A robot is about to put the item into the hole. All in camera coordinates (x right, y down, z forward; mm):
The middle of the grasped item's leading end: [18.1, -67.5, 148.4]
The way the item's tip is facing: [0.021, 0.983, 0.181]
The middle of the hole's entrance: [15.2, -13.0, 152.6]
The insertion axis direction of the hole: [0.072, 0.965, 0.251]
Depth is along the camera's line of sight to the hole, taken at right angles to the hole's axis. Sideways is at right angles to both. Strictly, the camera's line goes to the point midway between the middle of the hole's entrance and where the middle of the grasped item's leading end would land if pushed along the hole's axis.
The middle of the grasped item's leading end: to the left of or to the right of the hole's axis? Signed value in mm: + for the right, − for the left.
5.7
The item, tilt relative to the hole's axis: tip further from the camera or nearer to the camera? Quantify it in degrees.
Nearer, 4°
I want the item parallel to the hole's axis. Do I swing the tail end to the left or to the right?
Left
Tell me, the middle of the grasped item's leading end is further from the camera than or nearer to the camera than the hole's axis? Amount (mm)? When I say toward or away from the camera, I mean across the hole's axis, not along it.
Further, 10.3 mm
